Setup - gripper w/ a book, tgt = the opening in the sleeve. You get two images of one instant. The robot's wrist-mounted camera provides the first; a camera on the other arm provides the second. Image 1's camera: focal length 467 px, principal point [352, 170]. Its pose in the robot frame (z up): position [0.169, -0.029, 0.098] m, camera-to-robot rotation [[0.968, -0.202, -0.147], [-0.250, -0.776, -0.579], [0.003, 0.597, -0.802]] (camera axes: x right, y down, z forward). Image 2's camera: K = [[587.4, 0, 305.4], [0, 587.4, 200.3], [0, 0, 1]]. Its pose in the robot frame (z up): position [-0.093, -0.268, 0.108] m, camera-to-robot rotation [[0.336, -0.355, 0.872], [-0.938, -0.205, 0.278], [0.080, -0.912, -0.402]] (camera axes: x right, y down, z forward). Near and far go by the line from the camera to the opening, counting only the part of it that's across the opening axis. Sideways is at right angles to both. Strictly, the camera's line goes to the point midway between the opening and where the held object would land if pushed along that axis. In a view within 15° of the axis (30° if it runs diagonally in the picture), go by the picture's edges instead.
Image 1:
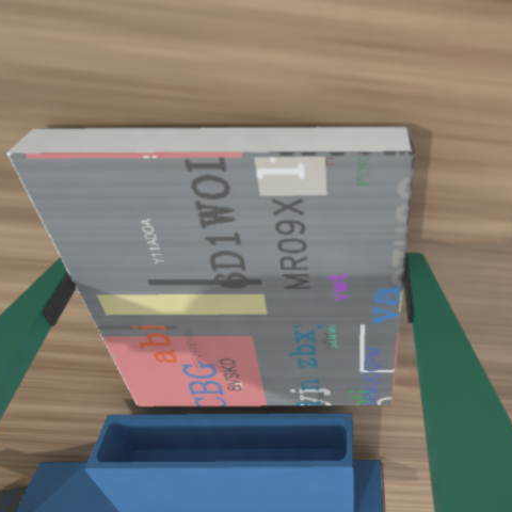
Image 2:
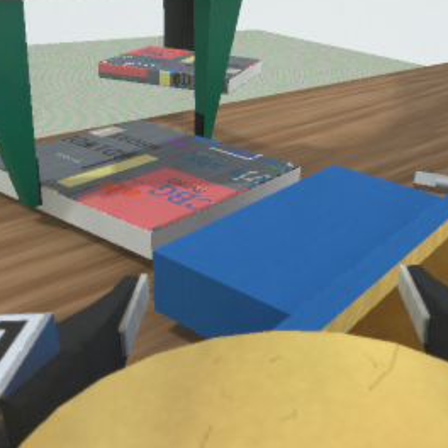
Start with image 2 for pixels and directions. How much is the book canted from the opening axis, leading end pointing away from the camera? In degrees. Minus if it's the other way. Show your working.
Leading end at [237, 206]
50 mm back along its center line: [149, 175]
If it were straight, that would be at [148, 173]
The difference has a component of 1.2 px away from the camera
At about 1.64 px/mm, that's 1.2 / 1.64 = 0.7 mm
Its tail end leans asin(0.7 / 50) = 1° that way, so its leading end points towards the camera
So: -1

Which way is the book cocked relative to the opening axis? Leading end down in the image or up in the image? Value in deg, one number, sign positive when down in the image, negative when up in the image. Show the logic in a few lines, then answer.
Leading end at [237, 206]
50 mm back along its center line: [149, 175]
If it were straight, that would be at [148, 173]
The difference has a component of 2.0 px down in the image
At about 2.29 px/mm, that's 2.0 / 2.29 = 0.9 mm
Its tail end leans asin(0.9 / 50) = 1° that way, so its leading end points up in the image
So: -1

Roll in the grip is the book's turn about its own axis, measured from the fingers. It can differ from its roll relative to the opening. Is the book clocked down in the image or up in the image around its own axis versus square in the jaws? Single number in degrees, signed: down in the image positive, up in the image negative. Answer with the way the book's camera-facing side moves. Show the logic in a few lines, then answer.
Across its leading end, its midline runs from [237, 218] to [237, 194]
Square in the fingers, that would run from [237, 218] to [237, 194]
So it's rolled about 0°
So: 0

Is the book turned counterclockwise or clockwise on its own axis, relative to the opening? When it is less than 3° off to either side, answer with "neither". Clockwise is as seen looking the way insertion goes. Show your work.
Across its leading end, its midline runs from [237, 218] to [237, 194]
Matched to the opening, that would run from [237, 218] to [237, 194]
So it's rolled about 0°
So: neither

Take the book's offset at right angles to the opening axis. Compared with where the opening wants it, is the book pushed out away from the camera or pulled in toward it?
Pushed out
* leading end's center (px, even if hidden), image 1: [266, 389]
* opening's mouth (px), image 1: [224, 439]
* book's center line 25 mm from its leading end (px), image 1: [258, 347]
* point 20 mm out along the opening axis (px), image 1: [214, 413]
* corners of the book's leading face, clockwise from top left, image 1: [148, 376], [389, 375], [392, 403], [137, 405]
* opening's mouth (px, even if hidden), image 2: [257, 225]
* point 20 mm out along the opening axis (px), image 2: [214, 208]
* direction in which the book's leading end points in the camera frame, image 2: [0.83, 0.27, -0.49]
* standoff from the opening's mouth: 23.8 mm
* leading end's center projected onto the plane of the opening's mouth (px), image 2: [286, 225]
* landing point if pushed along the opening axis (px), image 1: [274, 421]

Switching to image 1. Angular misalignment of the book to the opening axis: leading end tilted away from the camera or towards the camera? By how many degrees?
1° towards
